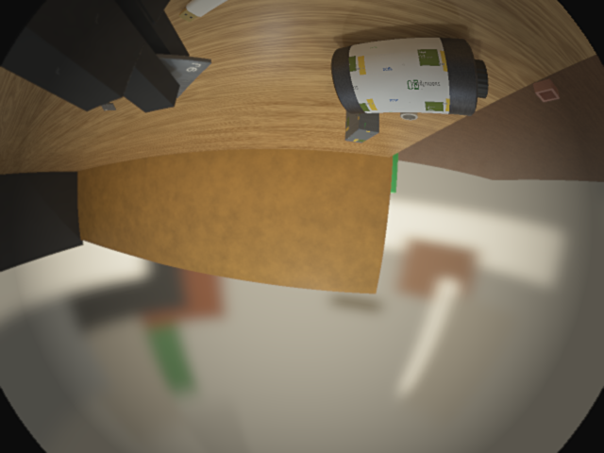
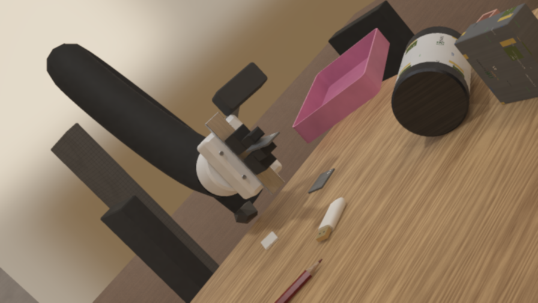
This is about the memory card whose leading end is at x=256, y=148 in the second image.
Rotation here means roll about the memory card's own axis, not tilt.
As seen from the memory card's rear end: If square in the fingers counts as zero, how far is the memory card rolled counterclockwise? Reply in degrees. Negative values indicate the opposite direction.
19
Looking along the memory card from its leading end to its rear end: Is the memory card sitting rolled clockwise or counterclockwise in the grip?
clockwise
